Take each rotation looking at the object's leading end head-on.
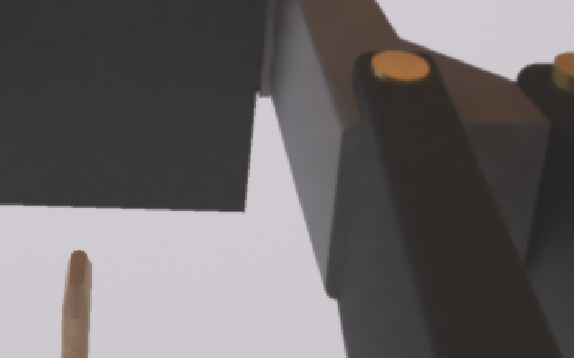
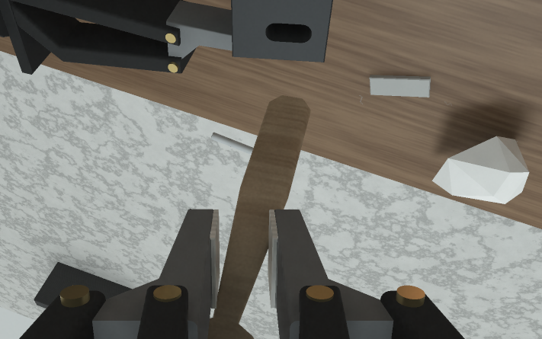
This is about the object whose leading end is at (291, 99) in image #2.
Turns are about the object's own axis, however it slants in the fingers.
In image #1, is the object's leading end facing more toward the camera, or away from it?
Toward
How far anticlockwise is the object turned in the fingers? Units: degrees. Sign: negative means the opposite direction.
0
